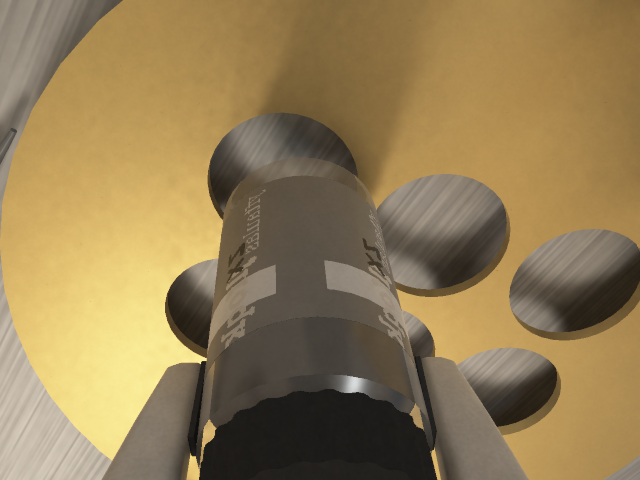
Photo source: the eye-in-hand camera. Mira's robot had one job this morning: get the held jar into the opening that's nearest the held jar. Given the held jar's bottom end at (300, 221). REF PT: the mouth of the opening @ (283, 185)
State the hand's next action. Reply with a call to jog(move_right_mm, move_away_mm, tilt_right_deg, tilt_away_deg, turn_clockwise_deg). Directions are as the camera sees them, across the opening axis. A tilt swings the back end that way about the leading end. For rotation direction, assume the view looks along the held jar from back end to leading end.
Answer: jog(-5.3, -5.1, -4, -4, 0)

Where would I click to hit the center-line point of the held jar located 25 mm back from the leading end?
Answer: (304, 282)

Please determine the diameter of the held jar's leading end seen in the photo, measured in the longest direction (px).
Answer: 136

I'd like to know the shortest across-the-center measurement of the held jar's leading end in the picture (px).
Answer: 113

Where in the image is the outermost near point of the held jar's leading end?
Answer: (306, 161)

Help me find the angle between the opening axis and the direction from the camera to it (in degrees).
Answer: 26

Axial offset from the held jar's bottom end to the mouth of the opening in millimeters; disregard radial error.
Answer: 10.2 mm

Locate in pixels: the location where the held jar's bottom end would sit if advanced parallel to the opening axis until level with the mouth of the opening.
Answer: (301, 203)

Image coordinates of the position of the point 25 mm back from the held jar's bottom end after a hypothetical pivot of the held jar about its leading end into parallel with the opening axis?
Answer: (297, 275)
